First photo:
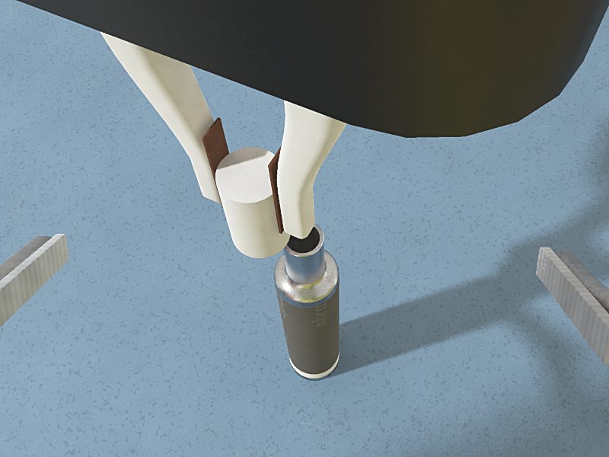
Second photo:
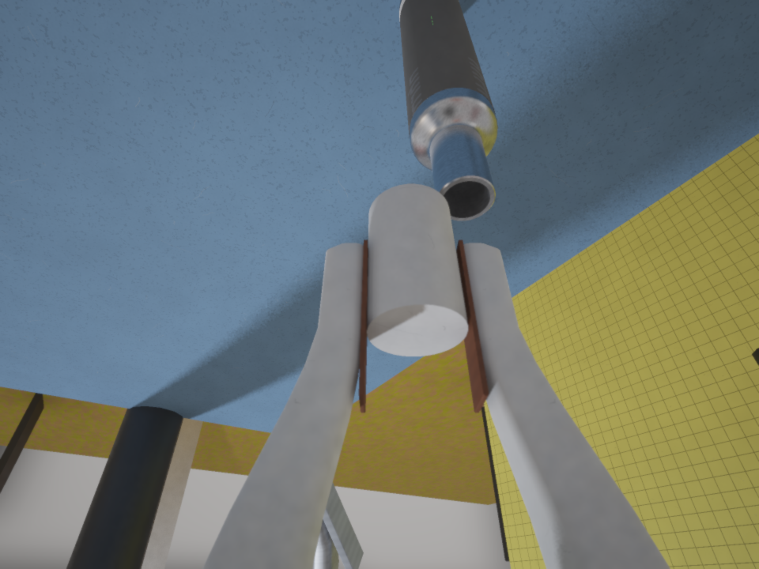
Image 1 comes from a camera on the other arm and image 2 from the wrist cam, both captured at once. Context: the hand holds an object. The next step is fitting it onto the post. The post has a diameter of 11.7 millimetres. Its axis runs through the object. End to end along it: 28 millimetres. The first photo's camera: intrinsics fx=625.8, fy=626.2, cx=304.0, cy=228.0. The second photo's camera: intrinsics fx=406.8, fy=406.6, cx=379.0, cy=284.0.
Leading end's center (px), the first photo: (261, 232)
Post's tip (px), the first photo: (302, 238)
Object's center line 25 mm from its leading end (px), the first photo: (250, 181)
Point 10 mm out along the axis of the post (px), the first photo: (300, 219)
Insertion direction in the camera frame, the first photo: [0.05, 0.51, 0.86]
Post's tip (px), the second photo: (465, 200)
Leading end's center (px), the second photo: (408, 215)
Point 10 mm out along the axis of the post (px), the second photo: (472, 236)
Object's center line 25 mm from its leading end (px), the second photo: (416, 317)
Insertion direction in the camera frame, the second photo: [0.00, -0.79, 0.61]
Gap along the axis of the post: 0.2 mm
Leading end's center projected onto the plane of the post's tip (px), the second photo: (408, 214)
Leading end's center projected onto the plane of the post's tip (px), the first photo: (261, 232)

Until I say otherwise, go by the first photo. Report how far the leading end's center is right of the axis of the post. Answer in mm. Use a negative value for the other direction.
-11.2

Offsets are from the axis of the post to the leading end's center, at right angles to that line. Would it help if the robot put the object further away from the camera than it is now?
No

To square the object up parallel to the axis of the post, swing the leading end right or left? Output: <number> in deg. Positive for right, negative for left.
0

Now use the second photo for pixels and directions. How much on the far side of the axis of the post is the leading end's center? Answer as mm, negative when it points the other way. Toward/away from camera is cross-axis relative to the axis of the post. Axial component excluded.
1.4

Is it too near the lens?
No

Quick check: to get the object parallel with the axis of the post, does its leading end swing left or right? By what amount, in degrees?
0°
